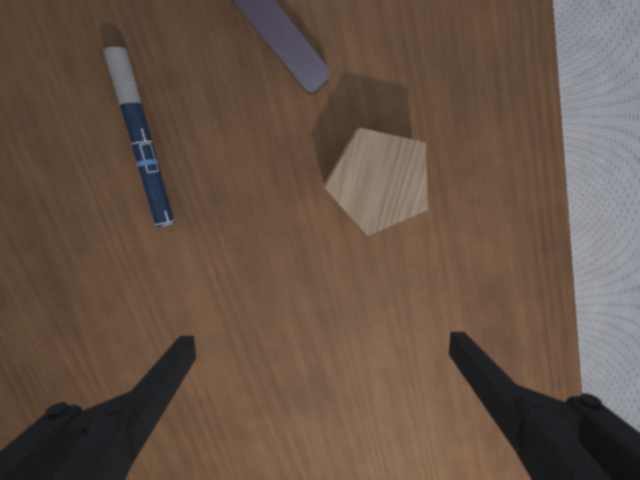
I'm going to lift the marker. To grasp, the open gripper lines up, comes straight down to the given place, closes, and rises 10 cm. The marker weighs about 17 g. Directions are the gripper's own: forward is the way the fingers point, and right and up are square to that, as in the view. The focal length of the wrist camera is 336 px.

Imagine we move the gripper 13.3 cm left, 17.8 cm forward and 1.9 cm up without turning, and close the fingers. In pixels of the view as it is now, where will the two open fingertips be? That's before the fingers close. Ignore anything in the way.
(112, 220) and (223, 219)

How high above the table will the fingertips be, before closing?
0.4 cm

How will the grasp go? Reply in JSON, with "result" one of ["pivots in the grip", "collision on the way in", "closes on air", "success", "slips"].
{"result": "success"}
